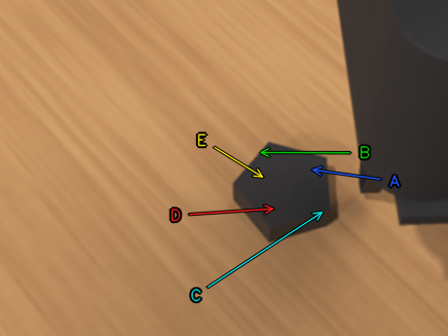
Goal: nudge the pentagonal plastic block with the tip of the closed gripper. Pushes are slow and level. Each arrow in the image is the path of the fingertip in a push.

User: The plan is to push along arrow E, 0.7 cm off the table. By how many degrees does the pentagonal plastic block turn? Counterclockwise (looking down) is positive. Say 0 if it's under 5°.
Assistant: 0
